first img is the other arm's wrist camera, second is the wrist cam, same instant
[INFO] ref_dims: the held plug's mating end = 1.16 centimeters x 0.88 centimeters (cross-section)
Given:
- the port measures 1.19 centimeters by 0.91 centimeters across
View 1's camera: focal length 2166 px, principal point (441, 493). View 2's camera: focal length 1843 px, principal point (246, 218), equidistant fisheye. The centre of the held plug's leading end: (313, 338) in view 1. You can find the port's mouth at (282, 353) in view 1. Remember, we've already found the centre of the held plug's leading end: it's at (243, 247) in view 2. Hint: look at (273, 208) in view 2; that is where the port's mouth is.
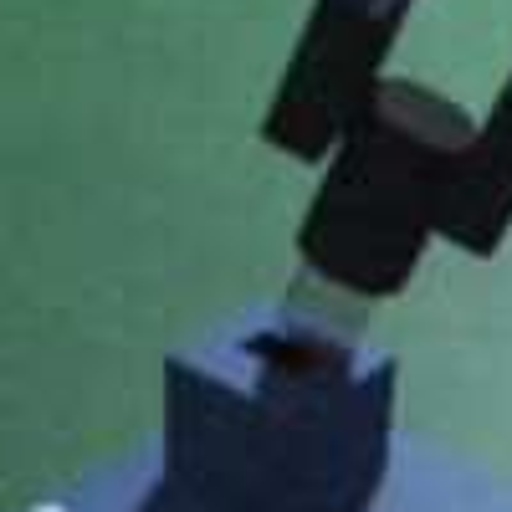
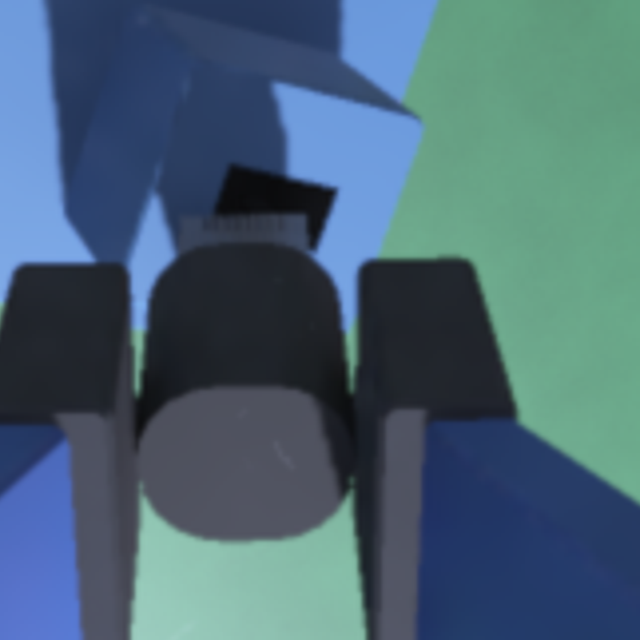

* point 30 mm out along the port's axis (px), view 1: (290, 169)
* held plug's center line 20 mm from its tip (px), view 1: (363, 234)
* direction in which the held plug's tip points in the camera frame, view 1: [-0.39, 0.68, 0.62]
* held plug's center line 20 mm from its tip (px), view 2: (244, 339)
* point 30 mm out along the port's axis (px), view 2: (401, 339)
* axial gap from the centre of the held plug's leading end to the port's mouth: 2.0 mm
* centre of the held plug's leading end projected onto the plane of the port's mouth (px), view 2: (236, 239)
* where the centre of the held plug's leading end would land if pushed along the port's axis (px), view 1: (312, 349)
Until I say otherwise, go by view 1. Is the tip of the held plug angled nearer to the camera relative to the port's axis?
no
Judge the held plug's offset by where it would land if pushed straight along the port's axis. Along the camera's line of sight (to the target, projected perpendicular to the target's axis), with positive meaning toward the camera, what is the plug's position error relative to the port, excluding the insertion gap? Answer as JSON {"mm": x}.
{"mm": -1.3}
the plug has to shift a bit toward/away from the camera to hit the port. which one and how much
toward, 1.3 mm
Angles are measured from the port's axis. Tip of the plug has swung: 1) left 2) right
1
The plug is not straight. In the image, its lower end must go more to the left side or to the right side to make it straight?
right
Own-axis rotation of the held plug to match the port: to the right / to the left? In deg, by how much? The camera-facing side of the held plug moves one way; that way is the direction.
20 degrees left
